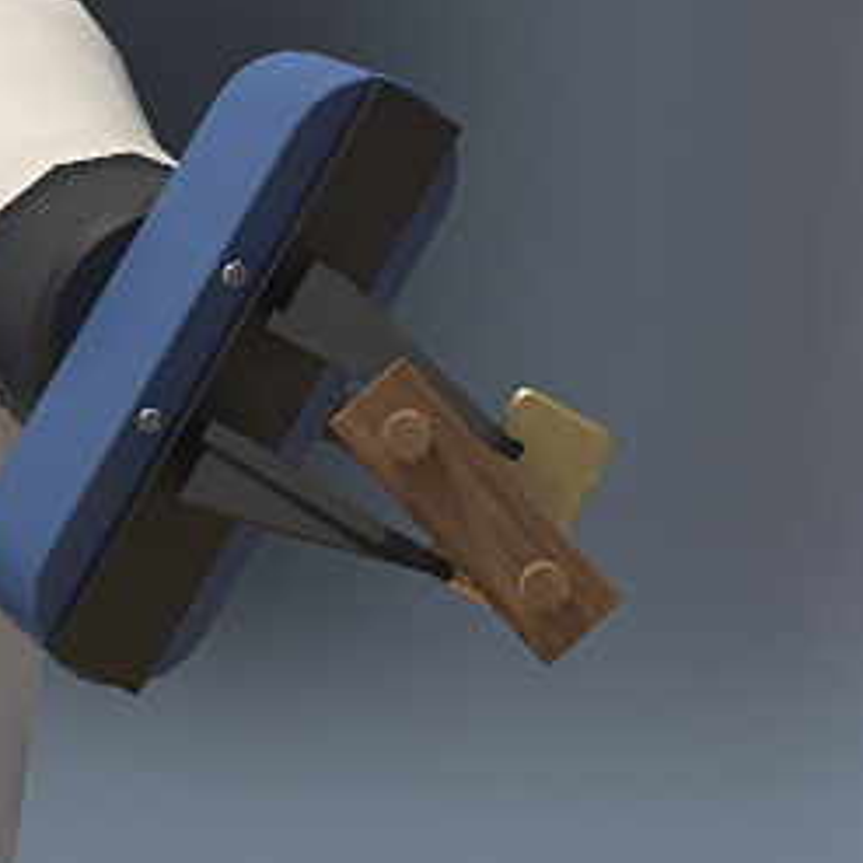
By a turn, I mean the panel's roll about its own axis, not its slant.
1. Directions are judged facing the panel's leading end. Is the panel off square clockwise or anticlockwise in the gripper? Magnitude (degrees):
18° clockwise

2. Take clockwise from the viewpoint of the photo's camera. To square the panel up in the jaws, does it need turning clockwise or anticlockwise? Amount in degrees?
18° anticlockwise
